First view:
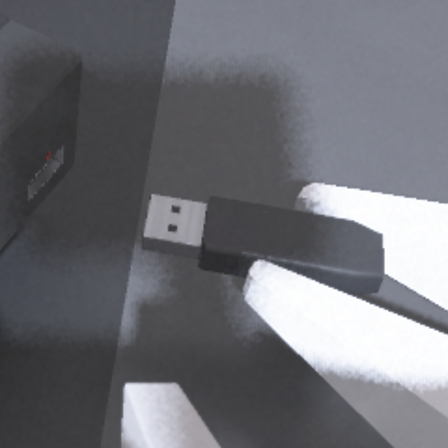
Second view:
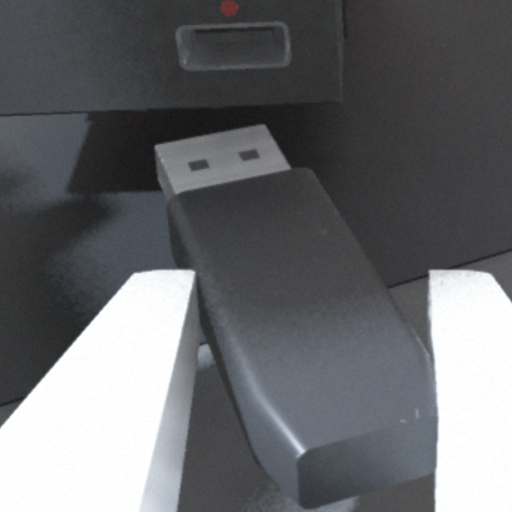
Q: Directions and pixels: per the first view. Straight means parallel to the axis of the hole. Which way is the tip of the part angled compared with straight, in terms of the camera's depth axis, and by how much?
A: Toward the camera, 12°
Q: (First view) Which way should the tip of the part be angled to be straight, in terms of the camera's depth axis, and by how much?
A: Away from the camera, 12°
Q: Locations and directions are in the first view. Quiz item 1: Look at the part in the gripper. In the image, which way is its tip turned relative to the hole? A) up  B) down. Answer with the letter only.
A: B
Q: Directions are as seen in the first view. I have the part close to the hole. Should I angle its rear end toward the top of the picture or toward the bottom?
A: Bottom
